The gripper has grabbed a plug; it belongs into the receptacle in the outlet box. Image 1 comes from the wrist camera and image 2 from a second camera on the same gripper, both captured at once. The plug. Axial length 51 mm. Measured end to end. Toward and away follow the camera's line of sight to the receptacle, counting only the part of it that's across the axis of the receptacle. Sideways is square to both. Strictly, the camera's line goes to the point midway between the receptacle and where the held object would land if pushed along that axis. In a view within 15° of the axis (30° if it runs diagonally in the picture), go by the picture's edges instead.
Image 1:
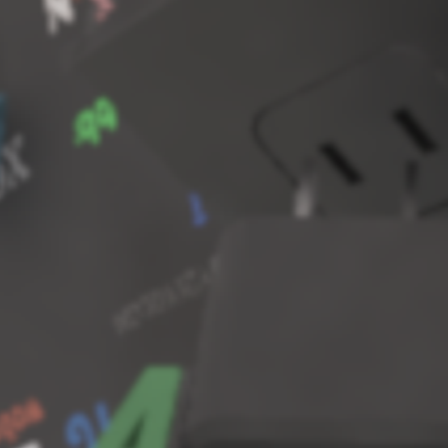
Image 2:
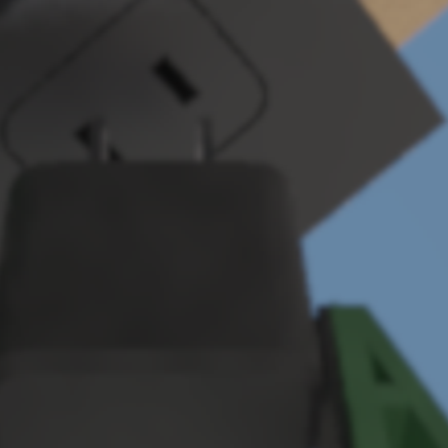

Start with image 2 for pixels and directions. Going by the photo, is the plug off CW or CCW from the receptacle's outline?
It's off 38° CW.
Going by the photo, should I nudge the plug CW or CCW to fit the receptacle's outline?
Nudge it 38° CCW.
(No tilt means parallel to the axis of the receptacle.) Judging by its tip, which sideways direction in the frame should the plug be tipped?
Left
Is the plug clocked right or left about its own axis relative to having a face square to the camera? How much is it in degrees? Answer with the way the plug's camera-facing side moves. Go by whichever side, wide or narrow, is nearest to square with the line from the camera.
0°
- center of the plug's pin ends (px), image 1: (360, 177)
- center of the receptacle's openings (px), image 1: (377, 147)
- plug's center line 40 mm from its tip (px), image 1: (344, 404)
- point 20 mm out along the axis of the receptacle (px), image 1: (329, 250)
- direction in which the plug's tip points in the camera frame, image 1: [0.02, -0.73, 0.68]
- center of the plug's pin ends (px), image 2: (151, 137)
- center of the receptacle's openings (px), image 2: (136, 114)
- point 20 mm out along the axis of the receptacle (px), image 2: (180, 184)
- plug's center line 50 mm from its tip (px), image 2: (151, 419)
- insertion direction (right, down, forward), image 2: [-0.25, -0.59, 0.76]
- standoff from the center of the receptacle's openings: 0.007 m
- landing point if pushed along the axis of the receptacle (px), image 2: (138, 115)
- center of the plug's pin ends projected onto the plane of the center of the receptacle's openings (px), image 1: (375, 145)
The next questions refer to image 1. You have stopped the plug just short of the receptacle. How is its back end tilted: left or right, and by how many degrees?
Right, 12°
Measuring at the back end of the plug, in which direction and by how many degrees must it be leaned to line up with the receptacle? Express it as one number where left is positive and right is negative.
+12°
